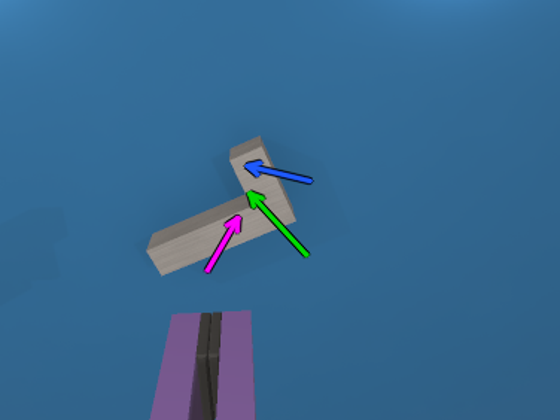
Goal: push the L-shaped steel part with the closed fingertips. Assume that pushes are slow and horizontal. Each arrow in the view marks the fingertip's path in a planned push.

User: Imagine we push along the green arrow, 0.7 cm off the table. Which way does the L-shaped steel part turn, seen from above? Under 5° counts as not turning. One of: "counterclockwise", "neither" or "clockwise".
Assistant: counterclockwise
